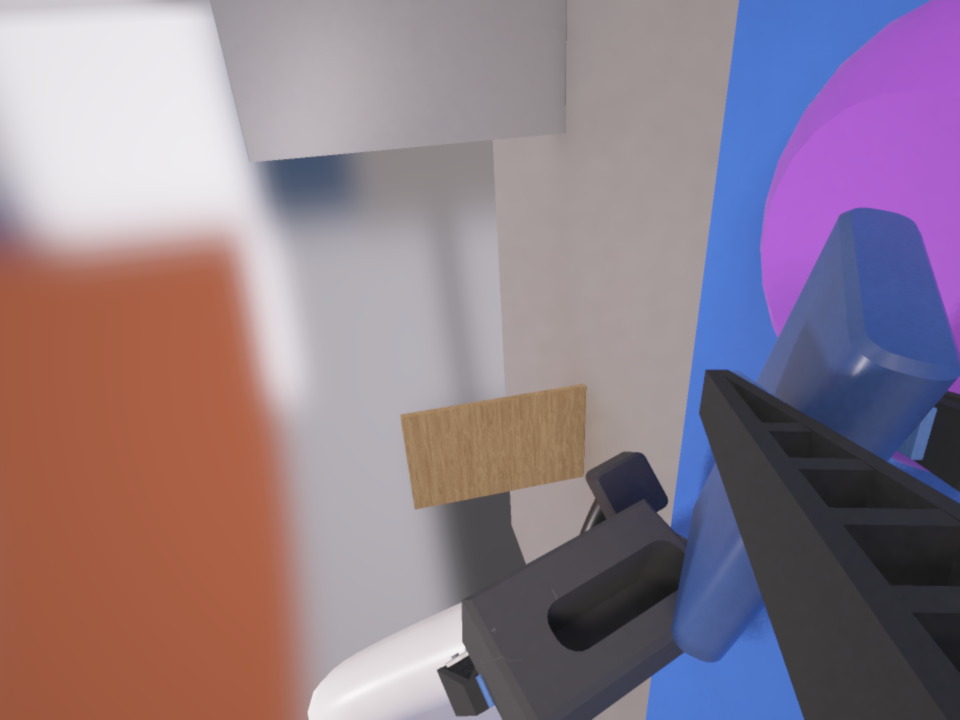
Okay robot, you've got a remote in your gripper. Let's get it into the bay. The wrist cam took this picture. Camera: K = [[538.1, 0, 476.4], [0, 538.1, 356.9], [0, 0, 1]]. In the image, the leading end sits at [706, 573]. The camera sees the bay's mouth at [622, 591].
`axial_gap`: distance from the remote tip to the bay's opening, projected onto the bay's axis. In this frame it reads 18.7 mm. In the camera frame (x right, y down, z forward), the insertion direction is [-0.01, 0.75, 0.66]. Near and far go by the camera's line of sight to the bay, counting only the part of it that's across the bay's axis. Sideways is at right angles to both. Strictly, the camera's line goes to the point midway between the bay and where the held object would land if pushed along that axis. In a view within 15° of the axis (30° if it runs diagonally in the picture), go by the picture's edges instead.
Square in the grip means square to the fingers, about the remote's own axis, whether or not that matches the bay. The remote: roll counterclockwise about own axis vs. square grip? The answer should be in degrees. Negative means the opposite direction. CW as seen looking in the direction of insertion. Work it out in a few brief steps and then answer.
Across its leading end, its midline runs from [687, 565] to [726, 581]
Square in the fingers, that would run from [688, 572] to [725, 573]
So it's rolled about 25° clockwise
Answer: -25

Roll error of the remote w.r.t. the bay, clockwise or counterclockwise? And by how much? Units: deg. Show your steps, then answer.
Across its leading end, its midline runs from [687, 565] to [726, 581]
Matched to the bay, that would run from [692, 557] to [721, 589]
So it's rolled about 35° counterclockwise
Answer: counterclockwise, 35 degrees
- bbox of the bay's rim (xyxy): [547, 540, 693, 651]
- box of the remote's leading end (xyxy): [677, 505, 732, 657]
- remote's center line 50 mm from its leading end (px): [779, 455]
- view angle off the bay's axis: 29 degrees
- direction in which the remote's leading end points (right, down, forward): [-0.01, 0.75, 0.66]
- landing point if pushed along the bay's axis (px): [687, 604]
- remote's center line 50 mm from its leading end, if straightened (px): [779, 455]
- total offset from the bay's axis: 18.5 mm
